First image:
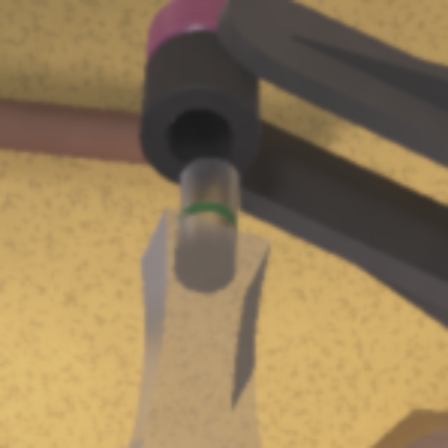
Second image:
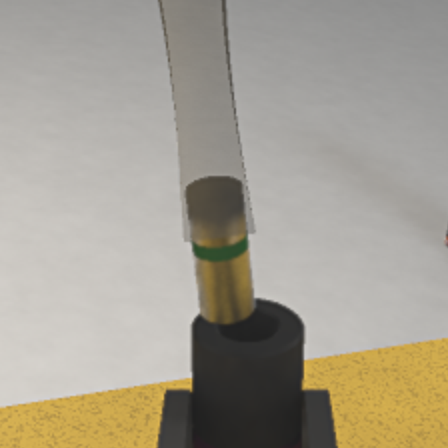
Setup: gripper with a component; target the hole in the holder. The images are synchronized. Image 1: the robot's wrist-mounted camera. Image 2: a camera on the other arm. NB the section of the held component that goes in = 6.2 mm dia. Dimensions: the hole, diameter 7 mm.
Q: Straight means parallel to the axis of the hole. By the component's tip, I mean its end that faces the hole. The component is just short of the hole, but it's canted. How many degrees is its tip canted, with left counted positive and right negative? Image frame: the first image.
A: -2°
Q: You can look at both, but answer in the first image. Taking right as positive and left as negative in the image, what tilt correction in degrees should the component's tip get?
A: -2°
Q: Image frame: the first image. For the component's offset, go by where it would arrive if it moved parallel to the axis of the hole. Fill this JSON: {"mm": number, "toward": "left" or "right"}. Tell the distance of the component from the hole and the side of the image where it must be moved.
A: {"mm": 1, "toward": "left"}
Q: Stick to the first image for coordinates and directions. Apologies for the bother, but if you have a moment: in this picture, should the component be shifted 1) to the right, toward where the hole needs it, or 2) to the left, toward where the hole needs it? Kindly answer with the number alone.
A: 2
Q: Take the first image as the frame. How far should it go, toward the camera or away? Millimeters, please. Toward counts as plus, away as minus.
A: +3 mm
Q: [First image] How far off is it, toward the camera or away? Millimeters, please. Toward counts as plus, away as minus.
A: -3 mm
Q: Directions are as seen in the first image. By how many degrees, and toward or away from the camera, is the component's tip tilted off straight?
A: 6 degrees, toward the camera.
